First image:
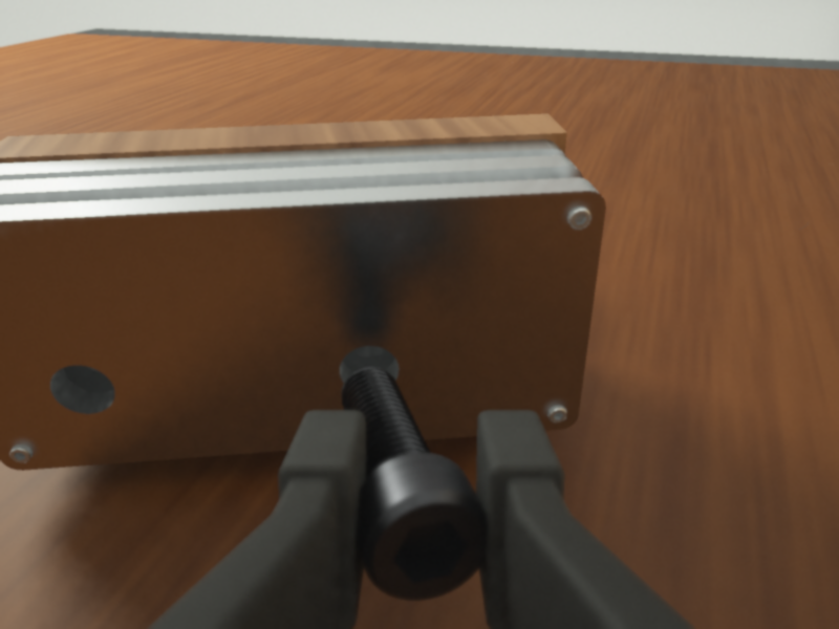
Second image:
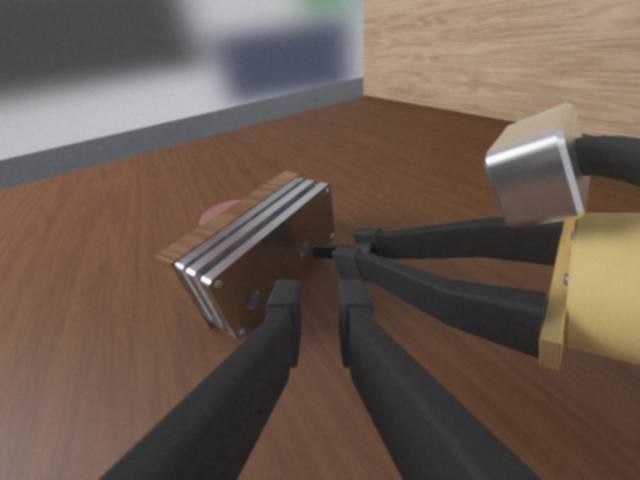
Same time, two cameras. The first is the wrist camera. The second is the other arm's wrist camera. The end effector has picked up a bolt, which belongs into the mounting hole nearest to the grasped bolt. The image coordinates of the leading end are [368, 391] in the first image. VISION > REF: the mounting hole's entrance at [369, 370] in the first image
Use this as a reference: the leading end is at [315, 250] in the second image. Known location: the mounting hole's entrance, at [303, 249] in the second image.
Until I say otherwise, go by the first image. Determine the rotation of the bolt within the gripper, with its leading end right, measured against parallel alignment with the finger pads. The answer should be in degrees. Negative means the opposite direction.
-14
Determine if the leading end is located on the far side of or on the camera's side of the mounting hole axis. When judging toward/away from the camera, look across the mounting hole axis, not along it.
Camera's side
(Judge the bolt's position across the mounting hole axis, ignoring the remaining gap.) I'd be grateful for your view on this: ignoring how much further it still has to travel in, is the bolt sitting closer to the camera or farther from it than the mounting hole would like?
closer
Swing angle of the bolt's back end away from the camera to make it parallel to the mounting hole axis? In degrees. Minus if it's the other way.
10
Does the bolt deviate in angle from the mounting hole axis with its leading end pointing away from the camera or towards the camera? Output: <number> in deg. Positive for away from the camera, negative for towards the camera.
10
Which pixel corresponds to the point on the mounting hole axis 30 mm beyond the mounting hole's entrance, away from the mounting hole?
[373, 464]
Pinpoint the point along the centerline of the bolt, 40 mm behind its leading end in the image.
[414, 509]
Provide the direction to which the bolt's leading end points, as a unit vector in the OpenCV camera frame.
[-0.24, -0.34, 0.91]
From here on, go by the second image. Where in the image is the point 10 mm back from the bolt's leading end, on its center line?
[325, 251]
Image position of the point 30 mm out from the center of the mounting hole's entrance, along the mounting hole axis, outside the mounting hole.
[333, 260]
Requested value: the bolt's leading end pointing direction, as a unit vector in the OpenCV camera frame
[-0.87, -0.04, 0.48]
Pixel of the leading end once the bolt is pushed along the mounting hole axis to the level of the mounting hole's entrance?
[303, 246]
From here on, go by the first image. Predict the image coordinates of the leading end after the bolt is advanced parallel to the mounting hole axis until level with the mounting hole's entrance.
[367, 357]
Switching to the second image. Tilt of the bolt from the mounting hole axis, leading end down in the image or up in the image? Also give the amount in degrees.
Down, 13°
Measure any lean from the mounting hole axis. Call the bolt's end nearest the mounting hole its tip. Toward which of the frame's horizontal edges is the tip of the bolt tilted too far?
Toward the bottom edge
